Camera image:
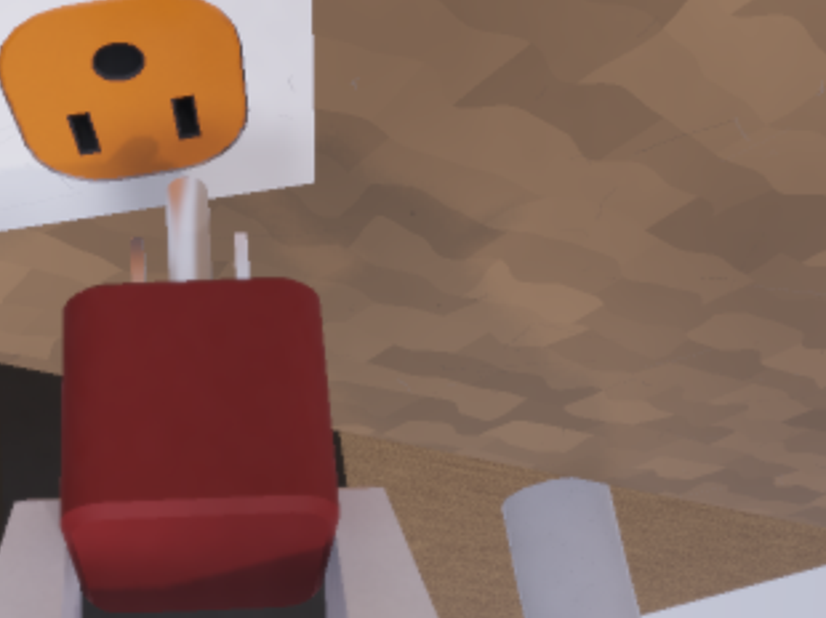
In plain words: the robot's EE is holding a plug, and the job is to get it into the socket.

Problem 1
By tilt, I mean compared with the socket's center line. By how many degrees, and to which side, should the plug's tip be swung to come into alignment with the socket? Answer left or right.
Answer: 3.2 degrees, left
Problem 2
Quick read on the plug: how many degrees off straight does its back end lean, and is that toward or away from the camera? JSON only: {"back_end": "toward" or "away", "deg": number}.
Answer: {"back_end": "toward", "deg": 6.2}
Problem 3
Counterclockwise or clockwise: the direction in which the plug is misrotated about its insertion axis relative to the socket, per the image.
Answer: clockwise
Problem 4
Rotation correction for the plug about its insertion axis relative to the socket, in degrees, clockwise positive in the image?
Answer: -6.0
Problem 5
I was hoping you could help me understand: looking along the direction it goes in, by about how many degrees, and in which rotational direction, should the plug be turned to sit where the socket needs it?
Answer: 6.0° counterclockwise
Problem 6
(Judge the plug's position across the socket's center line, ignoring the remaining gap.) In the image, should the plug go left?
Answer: Yes
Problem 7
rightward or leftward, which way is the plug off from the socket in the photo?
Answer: rightward
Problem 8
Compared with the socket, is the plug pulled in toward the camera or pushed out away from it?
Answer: Pushed out
